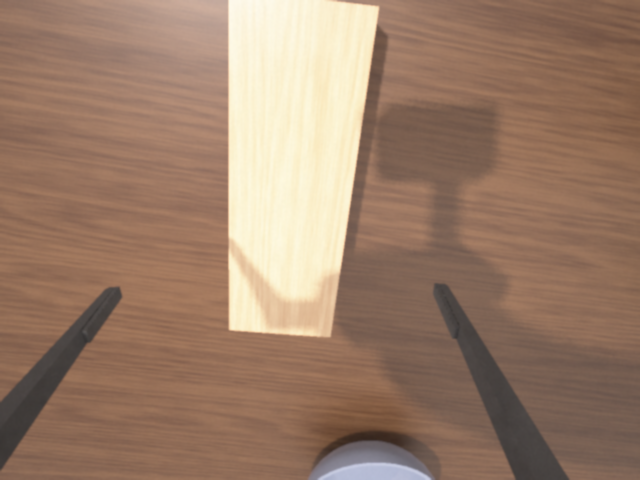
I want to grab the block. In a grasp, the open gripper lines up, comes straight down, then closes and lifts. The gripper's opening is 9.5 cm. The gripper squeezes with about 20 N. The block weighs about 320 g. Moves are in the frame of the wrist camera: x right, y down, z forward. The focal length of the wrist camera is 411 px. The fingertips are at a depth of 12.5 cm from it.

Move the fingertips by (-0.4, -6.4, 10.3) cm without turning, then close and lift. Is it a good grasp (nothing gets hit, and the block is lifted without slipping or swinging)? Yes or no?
Yes

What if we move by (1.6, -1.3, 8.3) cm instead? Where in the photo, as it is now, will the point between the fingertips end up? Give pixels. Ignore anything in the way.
(327, 243)

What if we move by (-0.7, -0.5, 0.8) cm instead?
(258, 271)

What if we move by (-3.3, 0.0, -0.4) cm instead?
(165, 291)

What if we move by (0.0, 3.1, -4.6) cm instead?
(253, 477)
